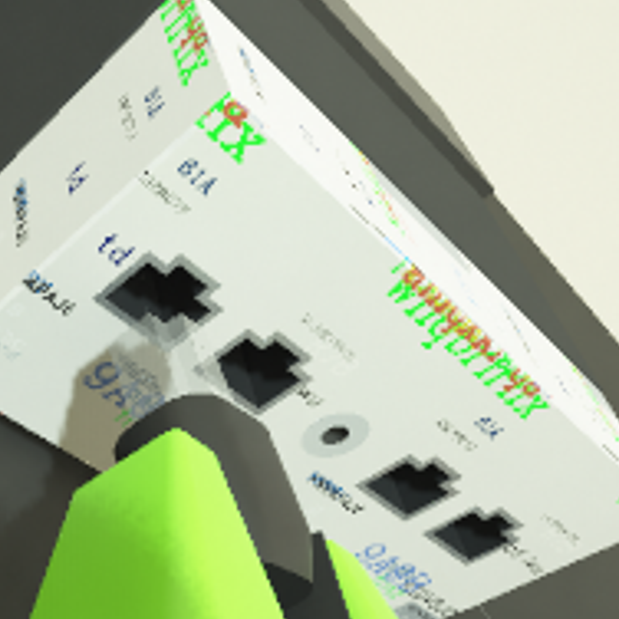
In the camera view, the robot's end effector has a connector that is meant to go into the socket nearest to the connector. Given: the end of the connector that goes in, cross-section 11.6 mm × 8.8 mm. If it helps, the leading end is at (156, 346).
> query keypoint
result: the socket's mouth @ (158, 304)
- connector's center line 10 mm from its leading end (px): (178, 407)
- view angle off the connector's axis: 50°
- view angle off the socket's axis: 41°
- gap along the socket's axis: 6.5 mm
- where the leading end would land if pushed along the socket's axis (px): (149, 312)
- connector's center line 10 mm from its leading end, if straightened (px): (169, 403)
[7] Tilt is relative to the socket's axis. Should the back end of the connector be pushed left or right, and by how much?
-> Left, 5°
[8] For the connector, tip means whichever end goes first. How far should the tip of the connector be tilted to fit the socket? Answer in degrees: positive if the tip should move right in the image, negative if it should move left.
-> +5°
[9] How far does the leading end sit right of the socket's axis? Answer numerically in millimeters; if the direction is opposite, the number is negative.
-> -1.3
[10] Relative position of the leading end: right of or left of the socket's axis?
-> left
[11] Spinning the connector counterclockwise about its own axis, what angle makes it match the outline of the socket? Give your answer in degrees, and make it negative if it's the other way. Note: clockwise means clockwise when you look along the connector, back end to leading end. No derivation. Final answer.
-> 2
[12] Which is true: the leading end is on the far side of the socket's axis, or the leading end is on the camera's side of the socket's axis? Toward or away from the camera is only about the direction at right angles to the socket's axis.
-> far side
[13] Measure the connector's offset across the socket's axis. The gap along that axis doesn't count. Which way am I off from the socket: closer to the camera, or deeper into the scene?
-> Deeper into the scene.
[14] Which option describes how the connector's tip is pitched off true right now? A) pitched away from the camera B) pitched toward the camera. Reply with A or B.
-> B
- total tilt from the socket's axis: 9°
